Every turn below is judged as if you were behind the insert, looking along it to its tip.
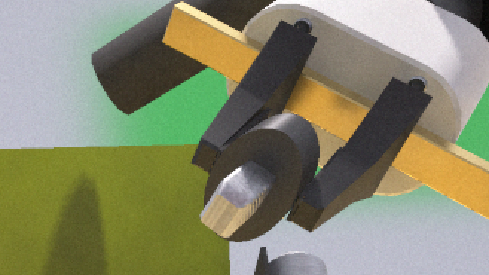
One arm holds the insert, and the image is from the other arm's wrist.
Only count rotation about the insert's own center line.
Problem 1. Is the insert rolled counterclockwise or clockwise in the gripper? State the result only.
Counterclockwise
